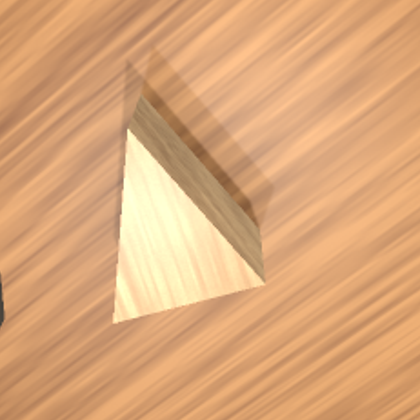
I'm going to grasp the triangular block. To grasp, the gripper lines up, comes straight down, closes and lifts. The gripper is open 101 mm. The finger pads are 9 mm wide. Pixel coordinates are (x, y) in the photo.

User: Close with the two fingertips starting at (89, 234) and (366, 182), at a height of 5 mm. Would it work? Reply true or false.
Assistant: true
